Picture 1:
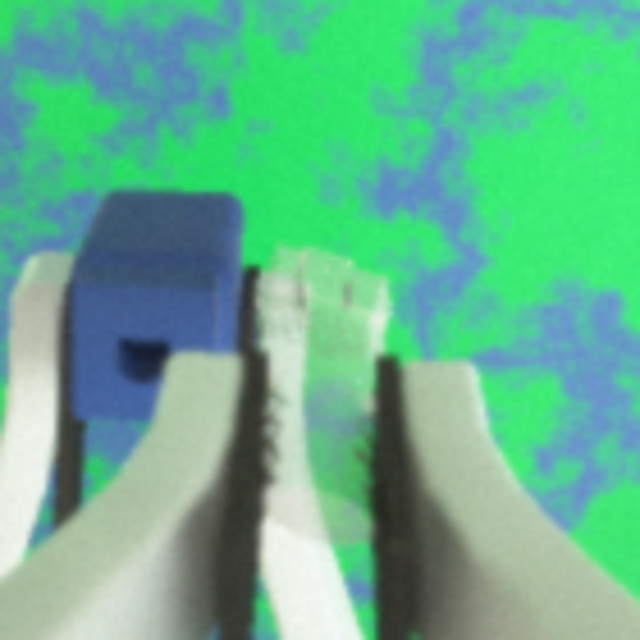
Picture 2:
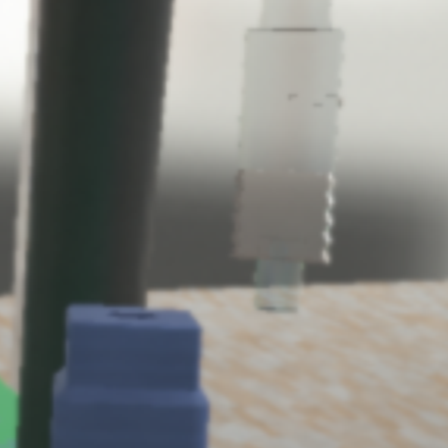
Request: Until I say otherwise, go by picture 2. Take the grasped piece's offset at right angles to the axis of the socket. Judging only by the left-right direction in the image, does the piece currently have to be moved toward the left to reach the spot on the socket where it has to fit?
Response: Yes
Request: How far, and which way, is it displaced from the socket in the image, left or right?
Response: 20.4 mm right
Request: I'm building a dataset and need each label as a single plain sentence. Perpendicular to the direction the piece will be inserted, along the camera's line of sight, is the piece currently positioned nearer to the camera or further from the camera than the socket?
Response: It is positioned further from the camera.
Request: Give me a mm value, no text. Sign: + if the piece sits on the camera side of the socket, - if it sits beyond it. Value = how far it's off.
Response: -14.9
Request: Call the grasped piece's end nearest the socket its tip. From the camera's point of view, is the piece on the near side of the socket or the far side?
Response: The far side.
